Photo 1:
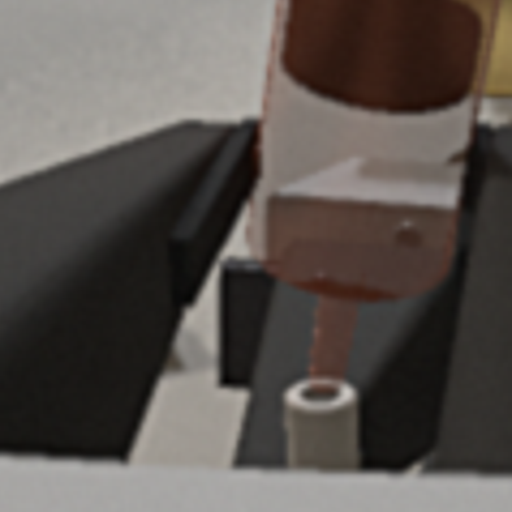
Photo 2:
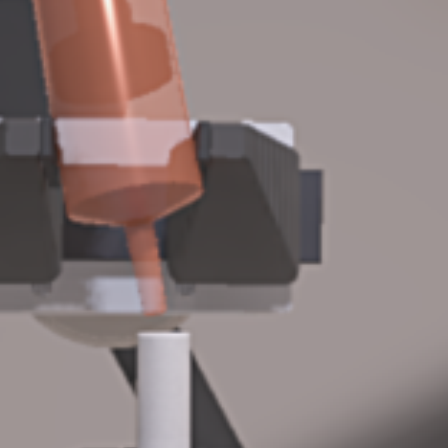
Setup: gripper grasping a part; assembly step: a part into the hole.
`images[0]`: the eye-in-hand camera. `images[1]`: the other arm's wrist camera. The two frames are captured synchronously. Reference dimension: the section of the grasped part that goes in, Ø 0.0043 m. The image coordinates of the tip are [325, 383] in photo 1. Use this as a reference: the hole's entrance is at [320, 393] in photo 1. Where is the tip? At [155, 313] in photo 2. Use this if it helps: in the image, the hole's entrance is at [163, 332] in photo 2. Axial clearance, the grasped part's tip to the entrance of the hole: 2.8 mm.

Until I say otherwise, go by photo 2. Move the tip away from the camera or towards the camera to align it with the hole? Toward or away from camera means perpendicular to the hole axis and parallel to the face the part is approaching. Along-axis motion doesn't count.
towards
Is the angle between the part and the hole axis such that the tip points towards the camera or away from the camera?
towards
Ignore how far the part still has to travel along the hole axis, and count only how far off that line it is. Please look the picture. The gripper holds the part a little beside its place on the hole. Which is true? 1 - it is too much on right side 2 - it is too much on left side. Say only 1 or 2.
2
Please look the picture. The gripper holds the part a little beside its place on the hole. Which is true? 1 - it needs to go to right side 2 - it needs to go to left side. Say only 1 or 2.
1
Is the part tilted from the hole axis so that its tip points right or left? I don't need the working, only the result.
right
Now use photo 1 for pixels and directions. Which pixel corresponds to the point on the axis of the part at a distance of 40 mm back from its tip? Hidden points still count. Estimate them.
[383, 28]
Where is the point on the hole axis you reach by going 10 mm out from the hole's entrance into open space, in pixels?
[316, 307]
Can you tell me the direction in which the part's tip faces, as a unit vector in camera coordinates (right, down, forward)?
[-0.19, 0.89, 0.41]
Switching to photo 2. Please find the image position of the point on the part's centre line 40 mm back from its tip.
[109, 57]
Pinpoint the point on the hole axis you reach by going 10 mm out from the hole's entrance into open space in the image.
[164, 262]
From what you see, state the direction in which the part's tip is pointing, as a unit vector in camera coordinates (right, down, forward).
[0.19, 0.98, -0.03]
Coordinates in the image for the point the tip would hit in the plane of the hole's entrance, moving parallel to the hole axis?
[155, 332]
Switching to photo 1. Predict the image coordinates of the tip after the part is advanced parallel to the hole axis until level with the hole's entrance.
[326, 407]
